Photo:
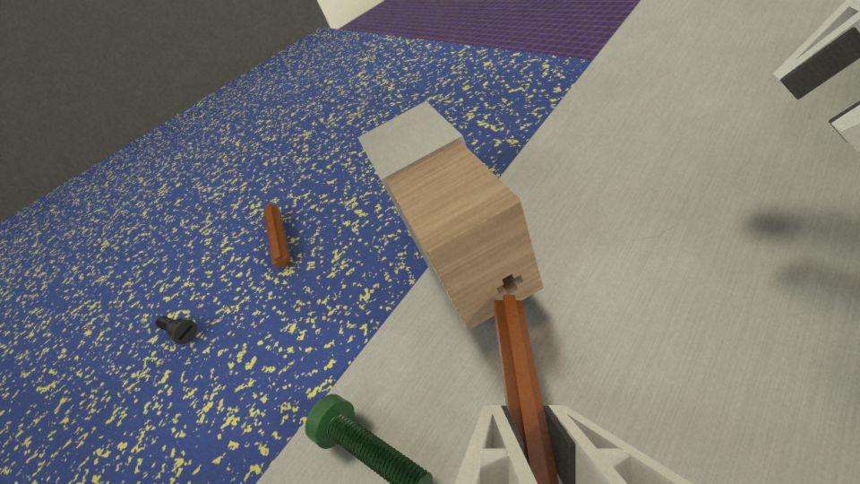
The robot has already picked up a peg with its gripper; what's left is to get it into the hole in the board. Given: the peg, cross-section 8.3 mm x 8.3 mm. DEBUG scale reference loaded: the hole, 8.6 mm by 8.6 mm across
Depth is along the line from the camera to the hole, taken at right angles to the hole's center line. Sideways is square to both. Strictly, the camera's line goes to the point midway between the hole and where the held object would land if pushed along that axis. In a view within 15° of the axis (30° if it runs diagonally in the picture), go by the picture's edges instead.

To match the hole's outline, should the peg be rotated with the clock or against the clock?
against
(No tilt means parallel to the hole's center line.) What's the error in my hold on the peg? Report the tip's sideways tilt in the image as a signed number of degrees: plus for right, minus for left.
19°
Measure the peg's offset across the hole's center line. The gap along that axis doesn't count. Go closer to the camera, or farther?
Closer.
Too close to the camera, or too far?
Too far.
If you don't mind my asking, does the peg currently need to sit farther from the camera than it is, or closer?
closer
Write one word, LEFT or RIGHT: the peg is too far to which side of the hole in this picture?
LEFT
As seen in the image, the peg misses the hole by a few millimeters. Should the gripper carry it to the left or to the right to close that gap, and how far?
To the right, 4 mm
